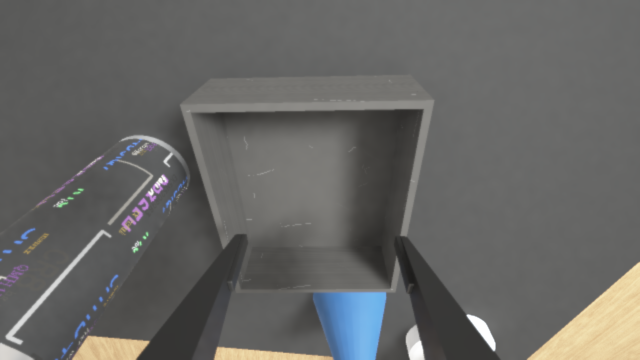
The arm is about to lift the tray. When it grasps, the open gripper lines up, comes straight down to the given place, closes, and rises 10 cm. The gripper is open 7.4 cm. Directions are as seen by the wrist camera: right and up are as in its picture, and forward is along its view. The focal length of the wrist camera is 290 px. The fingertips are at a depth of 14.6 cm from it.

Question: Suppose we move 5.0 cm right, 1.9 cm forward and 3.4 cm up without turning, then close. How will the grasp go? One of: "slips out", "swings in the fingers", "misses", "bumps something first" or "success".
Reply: success

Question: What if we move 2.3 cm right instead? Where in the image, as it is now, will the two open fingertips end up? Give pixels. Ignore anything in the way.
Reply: (293, 238) and (440, 239)

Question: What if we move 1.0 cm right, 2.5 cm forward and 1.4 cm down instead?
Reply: (274, 252) and (400, 254)

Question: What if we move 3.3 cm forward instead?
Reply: (261, 226) and (380, 228)

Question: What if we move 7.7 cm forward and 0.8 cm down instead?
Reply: (272, 229) and (368, 230)

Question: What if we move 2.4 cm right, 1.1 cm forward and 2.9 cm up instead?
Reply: (297, 181) and (434, 182)

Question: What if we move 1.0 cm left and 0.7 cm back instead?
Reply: (223, 240) and (377, 242)

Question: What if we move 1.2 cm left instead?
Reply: (223, 238) and (369, 239)
